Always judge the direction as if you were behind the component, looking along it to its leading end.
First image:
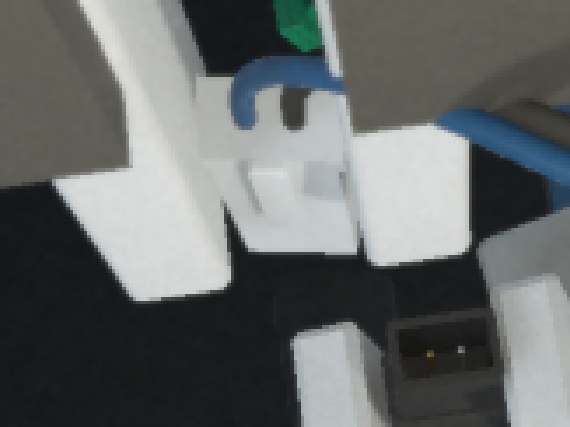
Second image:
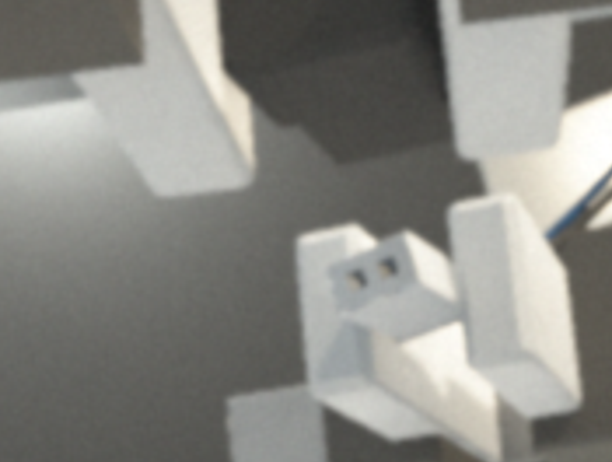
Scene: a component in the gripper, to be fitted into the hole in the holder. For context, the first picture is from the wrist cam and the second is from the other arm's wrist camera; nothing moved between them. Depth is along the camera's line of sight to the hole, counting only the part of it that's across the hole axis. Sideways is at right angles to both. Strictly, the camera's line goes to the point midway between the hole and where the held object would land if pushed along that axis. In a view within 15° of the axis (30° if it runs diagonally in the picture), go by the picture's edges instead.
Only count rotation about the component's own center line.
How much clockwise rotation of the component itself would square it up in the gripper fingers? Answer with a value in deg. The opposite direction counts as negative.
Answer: -10
